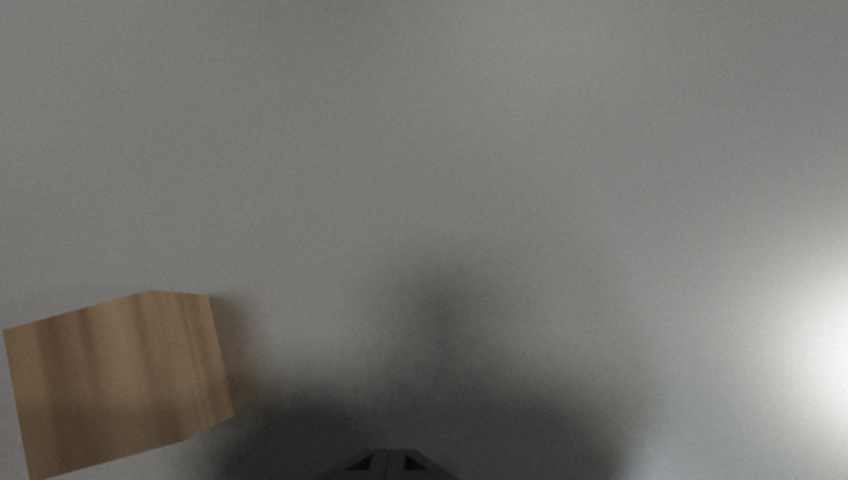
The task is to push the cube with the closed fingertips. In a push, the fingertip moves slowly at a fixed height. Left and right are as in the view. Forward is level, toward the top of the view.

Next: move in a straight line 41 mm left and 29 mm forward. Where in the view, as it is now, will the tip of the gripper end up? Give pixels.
(180, 302)

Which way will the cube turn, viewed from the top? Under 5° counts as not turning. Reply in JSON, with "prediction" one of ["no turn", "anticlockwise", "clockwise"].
{"prediction": "anticlockwise"}

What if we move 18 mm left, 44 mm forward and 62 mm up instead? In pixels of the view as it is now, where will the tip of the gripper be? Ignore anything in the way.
(147, 142)

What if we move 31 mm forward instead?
(391, 291)
